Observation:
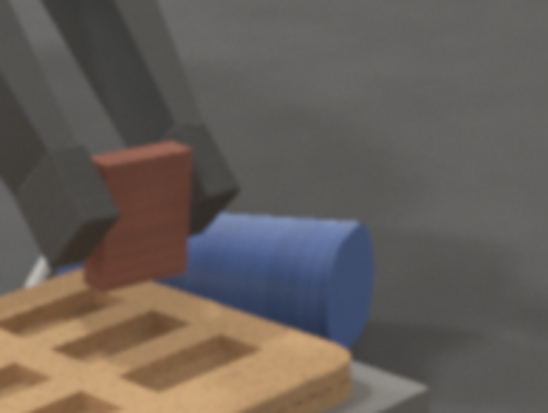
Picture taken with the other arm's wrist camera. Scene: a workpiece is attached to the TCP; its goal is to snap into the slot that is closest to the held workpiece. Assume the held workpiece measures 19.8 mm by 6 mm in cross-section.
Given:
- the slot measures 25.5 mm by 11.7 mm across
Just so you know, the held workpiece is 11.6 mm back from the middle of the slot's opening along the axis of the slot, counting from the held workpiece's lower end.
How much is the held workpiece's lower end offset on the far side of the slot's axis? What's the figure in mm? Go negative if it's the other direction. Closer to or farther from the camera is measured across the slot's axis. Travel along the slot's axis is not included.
-0.5
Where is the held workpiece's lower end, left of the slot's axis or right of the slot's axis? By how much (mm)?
3.4 mm right
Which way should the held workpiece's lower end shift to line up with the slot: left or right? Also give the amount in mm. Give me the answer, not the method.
3.4 mm left
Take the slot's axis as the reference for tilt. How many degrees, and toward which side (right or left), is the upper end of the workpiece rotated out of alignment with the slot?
6° to the right
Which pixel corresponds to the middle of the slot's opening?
[121, 336]
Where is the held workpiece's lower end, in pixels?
[135, 278]
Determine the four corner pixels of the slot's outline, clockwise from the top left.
[49, 349], [152, 309], [192, 323], [88, 365]
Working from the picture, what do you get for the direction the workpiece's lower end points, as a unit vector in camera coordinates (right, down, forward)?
[-0.05, 0.95, 0.29]
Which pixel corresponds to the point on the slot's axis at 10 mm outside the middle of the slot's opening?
[117, 286]
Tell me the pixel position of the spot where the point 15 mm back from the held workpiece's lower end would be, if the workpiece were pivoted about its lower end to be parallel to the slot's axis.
[129, 201]
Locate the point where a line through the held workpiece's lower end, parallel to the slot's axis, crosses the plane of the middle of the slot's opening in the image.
[139, 335]
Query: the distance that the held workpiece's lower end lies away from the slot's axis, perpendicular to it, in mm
3.5
